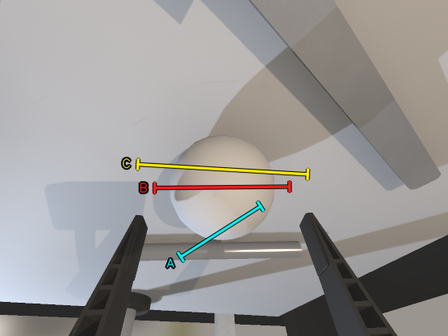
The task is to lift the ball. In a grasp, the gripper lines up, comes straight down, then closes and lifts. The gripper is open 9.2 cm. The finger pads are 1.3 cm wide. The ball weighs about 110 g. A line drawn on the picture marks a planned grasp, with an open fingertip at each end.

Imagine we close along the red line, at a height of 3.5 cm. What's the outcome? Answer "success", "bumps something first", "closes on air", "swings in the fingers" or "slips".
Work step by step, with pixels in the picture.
Open fingertips: (154, 187) and (289, 186)
Way in: clear.
The fingers overlap it by 3.4 cm from their tips.
Width at the pads: 6.9 cm
Once gripped, the pads press on it head-on.
Weight: about 110 g
Center of mass: (222, 187), 0.1 cm horizontally from the middle of where it's gripped
The pads can hold that.
Answer: success
